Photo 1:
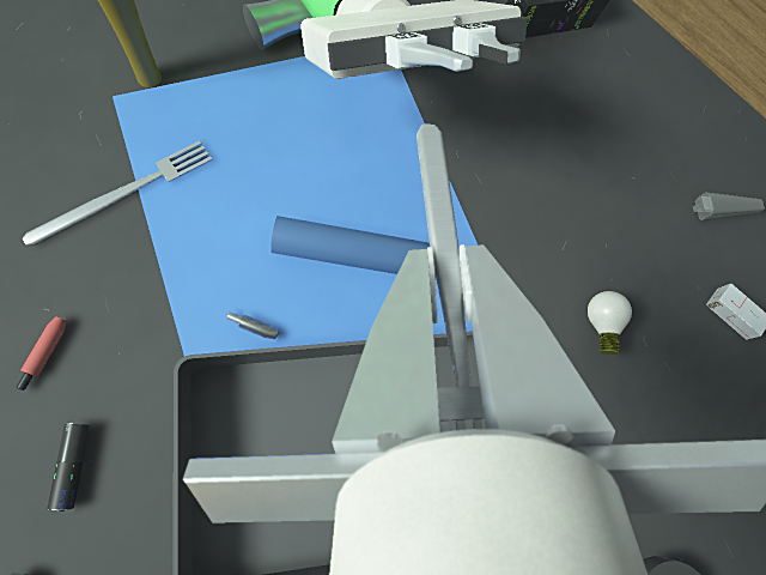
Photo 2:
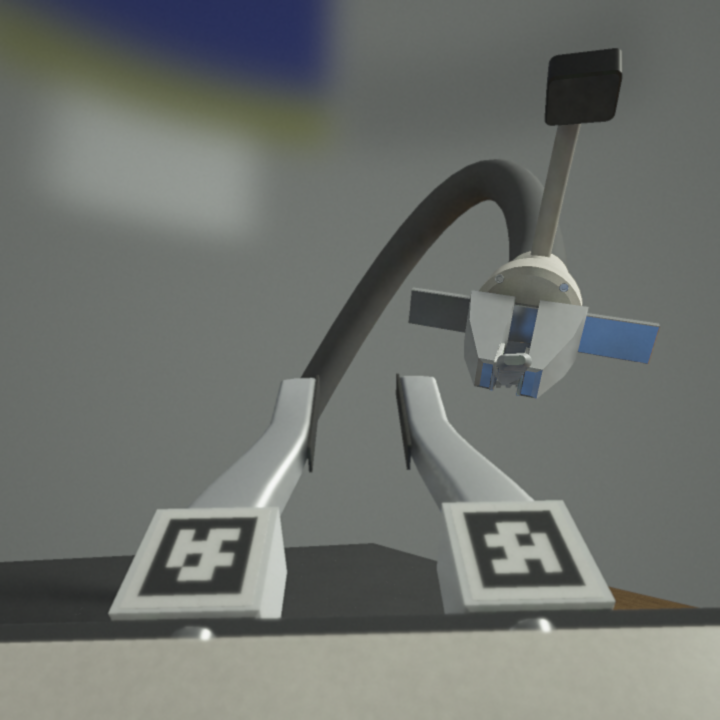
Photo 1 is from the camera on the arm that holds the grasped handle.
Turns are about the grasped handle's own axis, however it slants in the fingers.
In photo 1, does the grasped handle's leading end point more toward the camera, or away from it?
away
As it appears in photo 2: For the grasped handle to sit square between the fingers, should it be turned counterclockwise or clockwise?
clockwise
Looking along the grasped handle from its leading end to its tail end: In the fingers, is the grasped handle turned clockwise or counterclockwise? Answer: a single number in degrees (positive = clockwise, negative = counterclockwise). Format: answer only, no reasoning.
-14
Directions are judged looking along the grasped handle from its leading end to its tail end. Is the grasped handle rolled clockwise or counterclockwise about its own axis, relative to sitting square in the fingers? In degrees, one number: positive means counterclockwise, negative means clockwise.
+14
